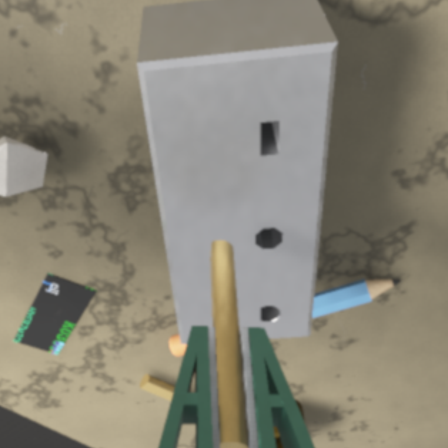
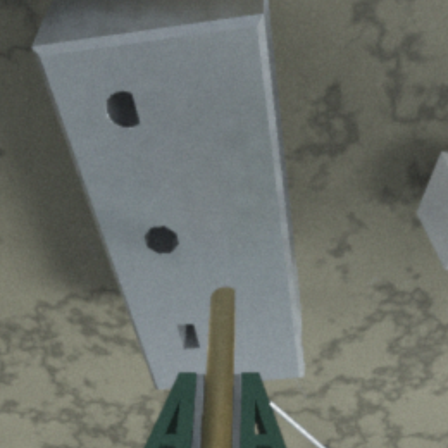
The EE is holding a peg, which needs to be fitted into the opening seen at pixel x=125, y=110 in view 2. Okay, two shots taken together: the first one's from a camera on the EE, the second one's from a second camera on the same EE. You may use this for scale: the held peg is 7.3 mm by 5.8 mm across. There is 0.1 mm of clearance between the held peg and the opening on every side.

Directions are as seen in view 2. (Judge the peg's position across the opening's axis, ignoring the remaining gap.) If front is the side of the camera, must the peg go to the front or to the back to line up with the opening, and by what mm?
To the front, 34.0 mm.
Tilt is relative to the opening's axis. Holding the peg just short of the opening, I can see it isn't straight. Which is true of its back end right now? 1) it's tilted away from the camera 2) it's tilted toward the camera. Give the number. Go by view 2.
2
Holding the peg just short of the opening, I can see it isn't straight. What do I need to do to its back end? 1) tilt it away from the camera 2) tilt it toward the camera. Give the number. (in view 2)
1
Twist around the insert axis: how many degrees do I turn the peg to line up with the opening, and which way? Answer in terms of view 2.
8°, counterclockwise
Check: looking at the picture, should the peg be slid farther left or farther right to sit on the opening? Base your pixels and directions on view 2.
Farther left
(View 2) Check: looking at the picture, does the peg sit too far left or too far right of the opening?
Too far right
